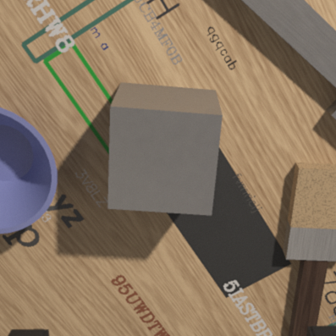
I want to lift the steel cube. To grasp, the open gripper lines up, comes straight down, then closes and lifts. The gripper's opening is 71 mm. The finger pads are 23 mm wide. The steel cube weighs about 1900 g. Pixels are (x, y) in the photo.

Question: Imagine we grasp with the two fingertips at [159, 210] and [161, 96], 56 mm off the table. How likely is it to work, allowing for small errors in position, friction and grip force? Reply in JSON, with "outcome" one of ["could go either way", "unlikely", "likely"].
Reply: {"outcome": "could go either way"}
